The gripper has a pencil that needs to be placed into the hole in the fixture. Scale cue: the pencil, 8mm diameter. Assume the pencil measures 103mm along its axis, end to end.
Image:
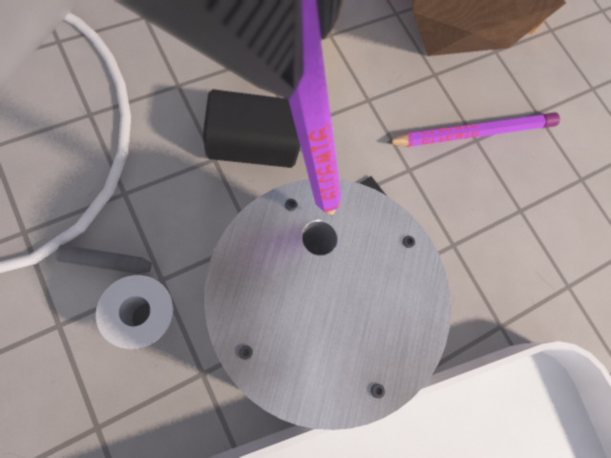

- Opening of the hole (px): (319, 237)
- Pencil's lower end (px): (331, 215)
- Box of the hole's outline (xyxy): [302, 220, 337, 255]
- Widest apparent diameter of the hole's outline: 36 px
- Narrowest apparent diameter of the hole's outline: 33 px
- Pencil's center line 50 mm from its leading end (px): (312, 120)
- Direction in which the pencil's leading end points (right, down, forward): [0.13, 0.38, 0.91]
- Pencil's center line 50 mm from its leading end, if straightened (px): (378, 141)
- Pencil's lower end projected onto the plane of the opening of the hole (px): (326, 221)
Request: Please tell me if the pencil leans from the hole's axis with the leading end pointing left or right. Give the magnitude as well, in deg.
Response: Right, 16.0 degrees
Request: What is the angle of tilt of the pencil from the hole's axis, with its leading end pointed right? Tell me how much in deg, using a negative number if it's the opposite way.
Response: 16.0
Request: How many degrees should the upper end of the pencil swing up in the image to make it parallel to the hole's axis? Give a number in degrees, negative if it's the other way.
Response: -5.9
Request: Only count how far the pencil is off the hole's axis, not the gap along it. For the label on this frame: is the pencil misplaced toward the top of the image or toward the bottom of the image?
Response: Top
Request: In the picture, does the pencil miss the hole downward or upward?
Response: It misses upward in the picture.
